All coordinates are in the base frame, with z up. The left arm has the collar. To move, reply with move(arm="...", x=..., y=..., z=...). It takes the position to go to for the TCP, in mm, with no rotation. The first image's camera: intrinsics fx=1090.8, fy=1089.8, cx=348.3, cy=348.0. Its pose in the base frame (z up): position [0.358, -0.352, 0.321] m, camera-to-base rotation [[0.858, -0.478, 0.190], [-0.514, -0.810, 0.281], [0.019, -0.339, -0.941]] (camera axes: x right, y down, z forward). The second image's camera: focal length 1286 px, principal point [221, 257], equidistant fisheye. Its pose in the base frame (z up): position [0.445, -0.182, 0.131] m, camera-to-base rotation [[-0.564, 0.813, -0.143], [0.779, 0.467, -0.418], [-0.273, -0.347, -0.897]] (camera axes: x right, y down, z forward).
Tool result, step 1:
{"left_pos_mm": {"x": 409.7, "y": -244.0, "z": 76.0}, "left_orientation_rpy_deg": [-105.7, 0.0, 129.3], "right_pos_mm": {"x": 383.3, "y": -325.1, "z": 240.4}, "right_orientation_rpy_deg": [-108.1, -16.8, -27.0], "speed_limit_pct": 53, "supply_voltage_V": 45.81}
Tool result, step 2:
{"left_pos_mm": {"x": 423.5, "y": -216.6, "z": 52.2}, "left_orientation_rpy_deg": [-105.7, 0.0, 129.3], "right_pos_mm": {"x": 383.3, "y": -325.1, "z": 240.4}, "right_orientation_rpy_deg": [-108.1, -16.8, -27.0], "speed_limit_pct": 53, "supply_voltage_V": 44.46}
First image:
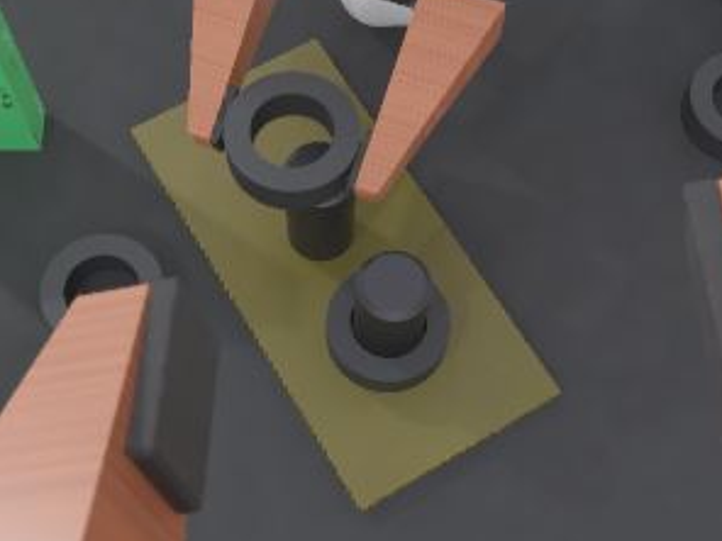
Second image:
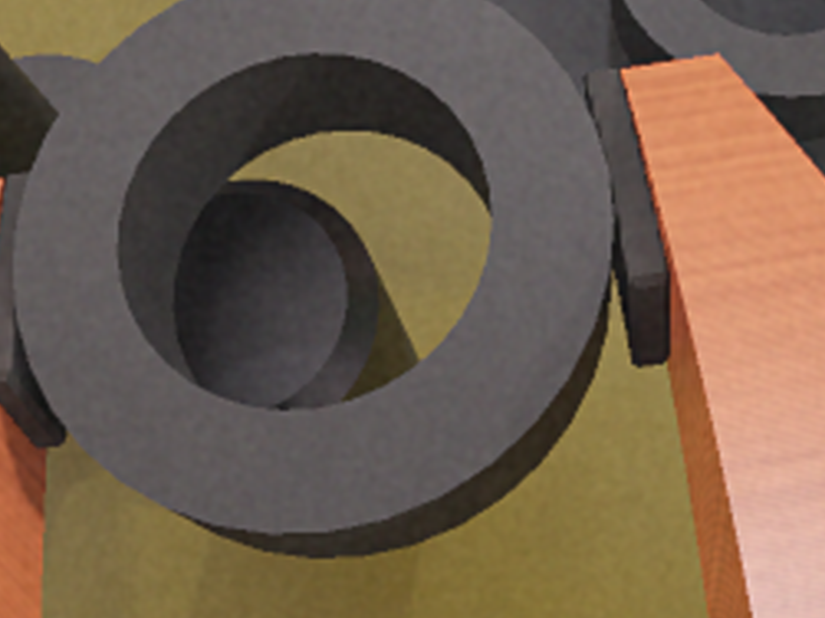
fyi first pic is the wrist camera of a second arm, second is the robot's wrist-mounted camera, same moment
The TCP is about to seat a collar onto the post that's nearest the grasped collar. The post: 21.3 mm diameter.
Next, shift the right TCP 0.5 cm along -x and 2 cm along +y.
move(arm="right", x=378.3, y=-305.1, z=240.4)
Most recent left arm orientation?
[-105.7, 0.0, 129.3]
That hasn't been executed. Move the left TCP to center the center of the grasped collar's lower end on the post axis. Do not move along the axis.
move(arm="left", x=427.9, y=-223.9, z=52.2)
